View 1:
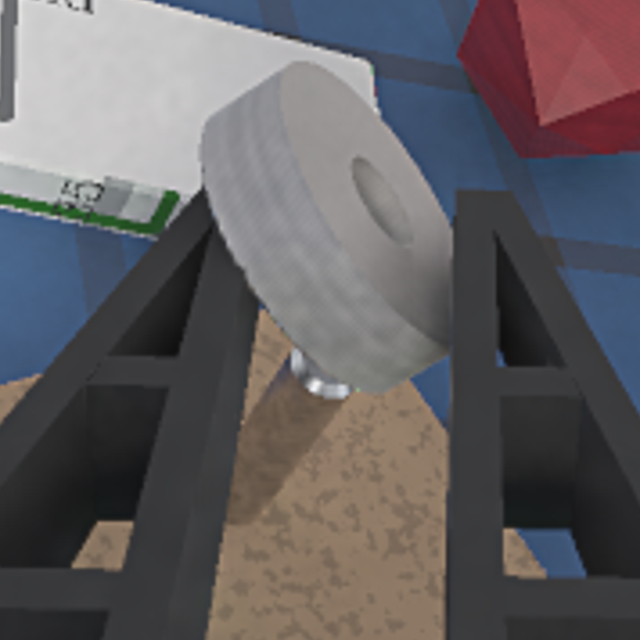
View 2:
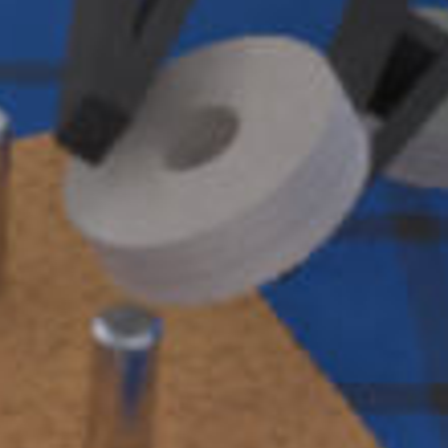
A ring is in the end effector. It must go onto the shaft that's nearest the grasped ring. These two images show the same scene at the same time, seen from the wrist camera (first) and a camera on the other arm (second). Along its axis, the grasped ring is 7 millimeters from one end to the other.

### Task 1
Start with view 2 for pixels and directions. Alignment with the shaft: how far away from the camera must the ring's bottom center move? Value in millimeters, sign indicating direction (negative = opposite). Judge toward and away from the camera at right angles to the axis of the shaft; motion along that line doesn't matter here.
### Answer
-1
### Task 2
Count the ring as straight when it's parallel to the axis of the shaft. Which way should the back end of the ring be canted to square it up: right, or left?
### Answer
It should be canted right.
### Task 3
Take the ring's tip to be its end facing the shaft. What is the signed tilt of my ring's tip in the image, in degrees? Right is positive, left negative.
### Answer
29°
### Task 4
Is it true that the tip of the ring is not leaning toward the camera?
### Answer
Yes
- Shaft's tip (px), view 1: (328, 362)
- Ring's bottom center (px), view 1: (303, 251)
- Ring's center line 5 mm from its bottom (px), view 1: (357, 217)
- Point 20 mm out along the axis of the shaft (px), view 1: (438, 205)
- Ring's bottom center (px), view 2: (235, 200)
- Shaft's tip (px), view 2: (128, 320)
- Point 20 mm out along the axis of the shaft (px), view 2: (143, 130)
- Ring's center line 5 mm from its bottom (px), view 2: (209, 158)
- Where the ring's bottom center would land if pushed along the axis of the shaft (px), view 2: (222, 322)
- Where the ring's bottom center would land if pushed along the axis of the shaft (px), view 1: (236, 354)
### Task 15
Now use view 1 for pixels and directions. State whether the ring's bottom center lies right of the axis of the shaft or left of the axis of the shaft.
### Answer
Left
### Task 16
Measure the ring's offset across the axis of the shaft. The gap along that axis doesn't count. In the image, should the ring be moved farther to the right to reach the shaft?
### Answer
Yes
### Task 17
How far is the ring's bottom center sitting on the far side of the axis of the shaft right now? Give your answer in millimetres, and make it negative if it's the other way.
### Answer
-5
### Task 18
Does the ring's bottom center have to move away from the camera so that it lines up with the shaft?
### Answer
Yes
